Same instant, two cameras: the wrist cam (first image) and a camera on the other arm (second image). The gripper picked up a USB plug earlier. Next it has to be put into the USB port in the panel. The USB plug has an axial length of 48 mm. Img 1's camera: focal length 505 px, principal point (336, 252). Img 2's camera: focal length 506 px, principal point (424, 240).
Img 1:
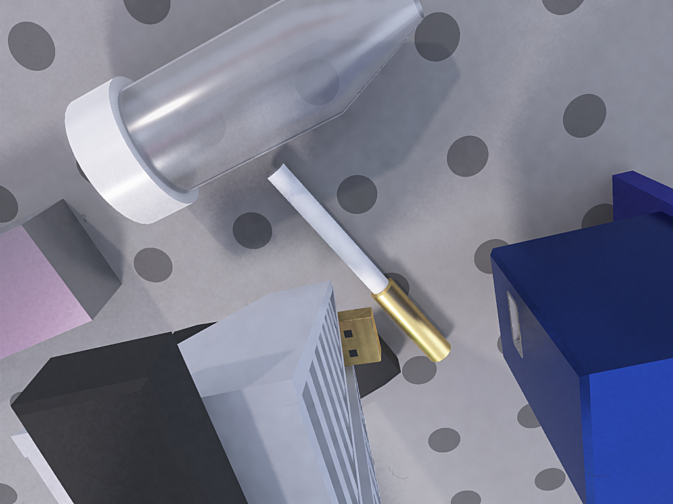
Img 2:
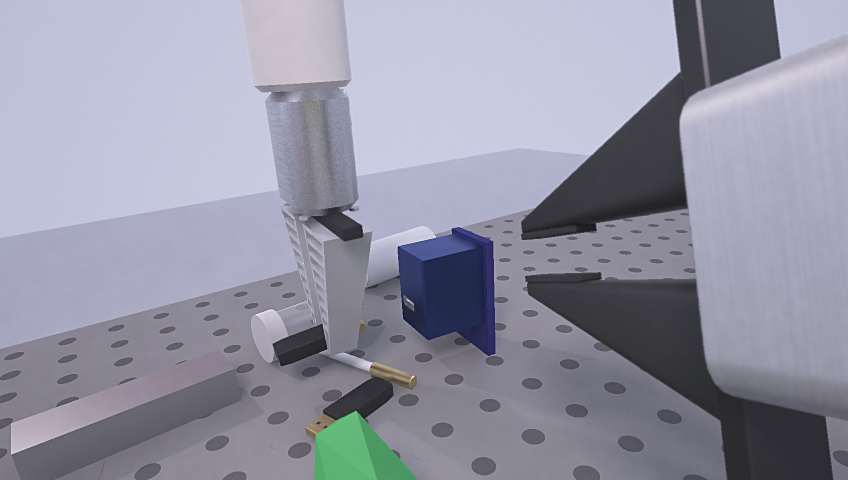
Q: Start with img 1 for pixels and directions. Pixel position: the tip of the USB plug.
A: (376, 334)
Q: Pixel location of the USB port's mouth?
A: (515, 324)
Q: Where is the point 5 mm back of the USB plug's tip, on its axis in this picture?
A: (354, 337)
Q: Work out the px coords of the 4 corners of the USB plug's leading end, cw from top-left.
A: (371, 306), (381, 349), (381, 362), (370, 317)
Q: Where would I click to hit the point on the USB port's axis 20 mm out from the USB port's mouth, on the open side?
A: (422, 343)
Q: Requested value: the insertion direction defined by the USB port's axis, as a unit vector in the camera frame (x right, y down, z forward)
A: [0.97, -0.22, -0.08]
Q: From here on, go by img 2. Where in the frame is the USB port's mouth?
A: (408, 303)
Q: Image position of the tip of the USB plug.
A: (361, 322)
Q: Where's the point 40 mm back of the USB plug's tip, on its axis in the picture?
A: (291, 349)
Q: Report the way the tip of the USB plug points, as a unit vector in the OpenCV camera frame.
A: [0.87, -0.30, 0.39]
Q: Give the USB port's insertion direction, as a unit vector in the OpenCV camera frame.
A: [0.88, -0.20, 0.43]
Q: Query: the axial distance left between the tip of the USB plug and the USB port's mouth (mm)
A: 29.3 mm
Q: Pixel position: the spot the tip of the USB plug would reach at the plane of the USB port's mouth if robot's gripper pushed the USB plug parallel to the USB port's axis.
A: (407, 308)
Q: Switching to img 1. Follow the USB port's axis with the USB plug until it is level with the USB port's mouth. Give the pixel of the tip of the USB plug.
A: (507, 306)
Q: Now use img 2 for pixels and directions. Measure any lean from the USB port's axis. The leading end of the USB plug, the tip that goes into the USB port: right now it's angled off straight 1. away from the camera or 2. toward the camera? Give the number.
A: 2
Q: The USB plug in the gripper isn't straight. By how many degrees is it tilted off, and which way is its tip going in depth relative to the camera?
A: 3°, tip toward the camera
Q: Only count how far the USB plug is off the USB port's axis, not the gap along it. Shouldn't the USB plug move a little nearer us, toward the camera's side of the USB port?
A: Yes
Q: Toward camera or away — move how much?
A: 3.8 mm toward the camera.
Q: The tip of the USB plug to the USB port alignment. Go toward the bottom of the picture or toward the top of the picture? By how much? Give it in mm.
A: up, 2.7 mm
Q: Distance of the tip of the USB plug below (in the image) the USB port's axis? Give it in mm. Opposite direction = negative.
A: +2.7
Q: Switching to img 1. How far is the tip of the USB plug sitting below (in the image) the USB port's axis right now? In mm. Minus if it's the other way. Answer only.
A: -4.0
